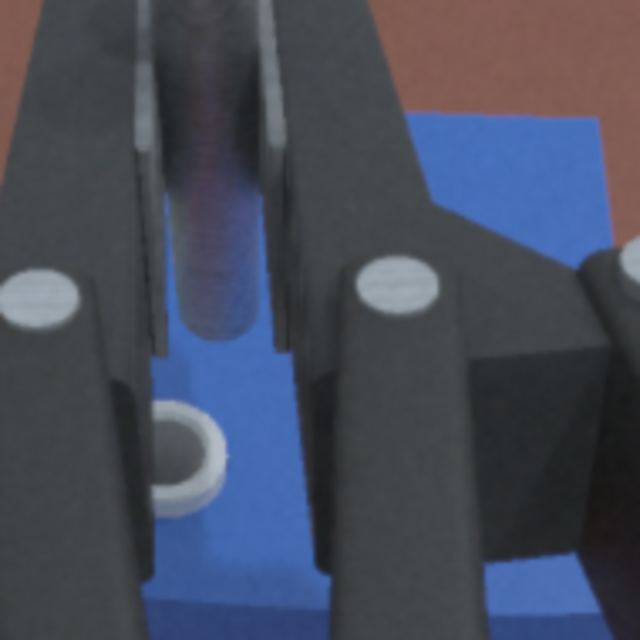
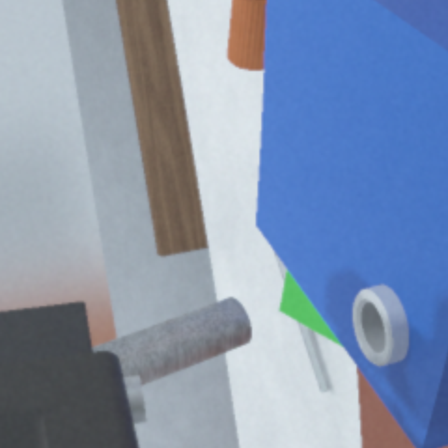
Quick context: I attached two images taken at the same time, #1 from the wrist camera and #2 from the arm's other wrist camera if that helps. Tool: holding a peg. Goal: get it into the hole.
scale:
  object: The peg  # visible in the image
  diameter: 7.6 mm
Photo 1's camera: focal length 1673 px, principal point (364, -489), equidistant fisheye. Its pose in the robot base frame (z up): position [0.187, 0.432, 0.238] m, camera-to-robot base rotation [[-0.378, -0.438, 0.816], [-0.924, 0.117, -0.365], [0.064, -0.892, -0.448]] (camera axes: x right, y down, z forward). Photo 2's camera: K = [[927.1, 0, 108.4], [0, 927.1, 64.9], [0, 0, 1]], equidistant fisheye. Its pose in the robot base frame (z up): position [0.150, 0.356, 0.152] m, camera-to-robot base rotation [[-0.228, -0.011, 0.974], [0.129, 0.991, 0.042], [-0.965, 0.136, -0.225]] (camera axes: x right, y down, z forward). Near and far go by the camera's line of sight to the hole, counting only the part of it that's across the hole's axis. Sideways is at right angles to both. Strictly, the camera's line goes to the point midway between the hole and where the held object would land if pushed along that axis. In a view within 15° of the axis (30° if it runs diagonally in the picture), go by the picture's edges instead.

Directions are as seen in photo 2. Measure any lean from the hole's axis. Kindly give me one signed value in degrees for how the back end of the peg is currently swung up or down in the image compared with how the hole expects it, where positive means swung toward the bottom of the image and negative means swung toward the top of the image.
+8°
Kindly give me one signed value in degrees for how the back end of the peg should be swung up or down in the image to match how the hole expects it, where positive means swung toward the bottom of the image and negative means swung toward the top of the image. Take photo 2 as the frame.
-8°
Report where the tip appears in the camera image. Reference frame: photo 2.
(238, 320)
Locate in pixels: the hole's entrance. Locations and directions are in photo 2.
(370, 328)
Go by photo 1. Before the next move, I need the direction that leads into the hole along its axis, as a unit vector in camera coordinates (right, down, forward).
[-0.06, 0.89, 0.45]
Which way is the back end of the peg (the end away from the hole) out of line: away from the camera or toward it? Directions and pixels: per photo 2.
Toward it
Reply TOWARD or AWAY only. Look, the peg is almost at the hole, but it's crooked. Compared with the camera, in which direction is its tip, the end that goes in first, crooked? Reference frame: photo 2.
AWAY
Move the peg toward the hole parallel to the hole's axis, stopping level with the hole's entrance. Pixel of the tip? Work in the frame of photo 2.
(364, 289)
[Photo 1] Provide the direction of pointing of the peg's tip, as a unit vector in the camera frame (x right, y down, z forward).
[-0.05, 0.79, 0.61]
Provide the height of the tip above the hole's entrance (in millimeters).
21
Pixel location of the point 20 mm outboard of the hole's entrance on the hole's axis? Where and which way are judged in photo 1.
(158, 340)
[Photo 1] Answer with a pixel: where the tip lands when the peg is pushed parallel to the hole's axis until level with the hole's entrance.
(217, 424)
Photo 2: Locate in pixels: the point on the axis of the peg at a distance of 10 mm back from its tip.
(179, 343)
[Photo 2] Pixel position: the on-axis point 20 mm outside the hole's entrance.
(253, 358)
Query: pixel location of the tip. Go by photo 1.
(218, 306)
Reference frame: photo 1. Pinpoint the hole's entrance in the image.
(163, 449)
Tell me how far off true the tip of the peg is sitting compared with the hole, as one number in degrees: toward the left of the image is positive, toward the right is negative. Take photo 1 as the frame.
-2°
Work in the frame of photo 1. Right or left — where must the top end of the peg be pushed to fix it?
It must be pushed to the right.
